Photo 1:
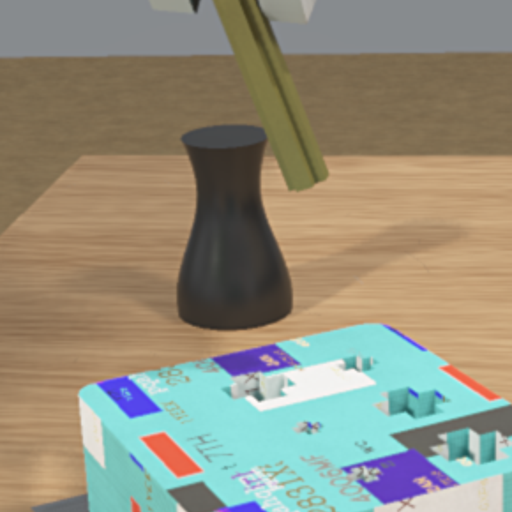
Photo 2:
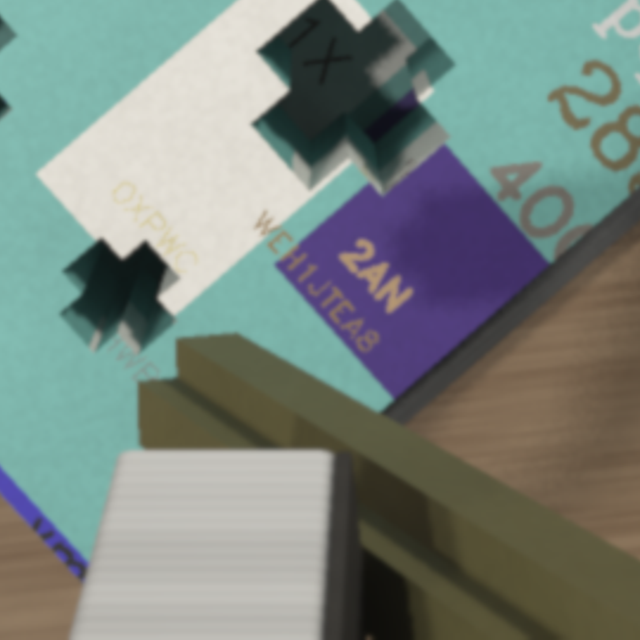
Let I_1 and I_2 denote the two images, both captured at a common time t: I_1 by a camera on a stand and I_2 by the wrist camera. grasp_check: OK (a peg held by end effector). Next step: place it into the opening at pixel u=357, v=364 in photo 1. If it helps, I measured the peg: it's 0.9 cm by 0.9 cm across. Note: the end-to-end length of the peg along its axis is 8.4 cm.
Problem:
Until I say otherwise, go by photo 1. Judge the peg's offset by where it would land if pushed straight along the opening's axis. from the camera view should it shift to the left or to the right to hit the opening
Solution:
to the right

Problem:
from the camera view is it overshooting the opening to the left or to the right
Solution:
to the left

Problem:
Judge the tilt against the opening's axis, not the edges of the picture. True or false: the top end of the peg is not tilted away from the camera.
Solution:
False

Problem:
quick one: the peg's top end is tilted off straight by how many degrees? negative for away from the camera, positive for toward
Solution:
-2°

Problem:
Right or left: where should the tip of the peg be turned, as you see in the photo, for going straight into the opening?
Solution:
left

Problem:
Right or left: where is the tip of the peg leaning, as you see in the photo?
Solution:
right

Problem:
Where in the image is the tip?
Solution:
[309, 183]

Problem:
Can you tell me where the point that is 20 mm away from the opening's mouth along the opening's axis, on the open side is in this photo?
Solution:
[355, 283]

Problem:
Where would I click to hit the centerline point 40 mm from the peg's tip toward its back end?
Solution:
[243, 16]

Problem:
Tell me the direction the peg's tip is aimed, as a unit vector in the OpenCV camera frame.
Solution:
[0.37, 0.89, 0.28]

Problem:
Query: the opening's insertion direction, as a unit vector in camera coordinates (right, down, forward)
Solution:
[0.05, 0.94, 0.34]

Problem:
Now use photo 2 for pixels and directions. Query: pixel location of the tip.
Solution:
[207, 405]

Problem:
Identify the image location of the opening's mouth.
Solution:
[119, 296]

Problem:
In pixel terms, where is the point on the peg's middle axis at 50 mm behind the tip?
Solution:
[522, 623]

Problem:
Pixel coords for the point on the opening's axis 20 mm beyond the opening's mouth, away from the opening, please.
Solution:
[97, 355]

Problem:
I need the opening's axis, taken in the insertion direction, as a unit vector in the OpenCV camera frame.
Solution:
[-0.09, -0.06, 0.99]

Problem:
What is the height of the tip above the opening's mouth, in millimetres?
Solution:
44.4 mm

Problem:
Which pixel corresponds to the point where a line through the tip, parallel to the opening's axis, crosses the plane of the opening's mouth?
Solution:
[231, 263]

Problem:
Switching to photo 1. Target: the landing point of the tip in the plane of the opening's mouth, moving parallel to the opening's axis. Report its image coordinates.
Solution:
[316, 365]

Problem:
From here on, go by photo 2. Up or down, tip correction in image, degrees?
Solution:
Up 3°

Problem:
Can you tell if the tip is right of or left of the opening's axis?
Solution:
Right

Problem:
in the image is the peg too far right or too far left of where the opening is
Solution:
too far right
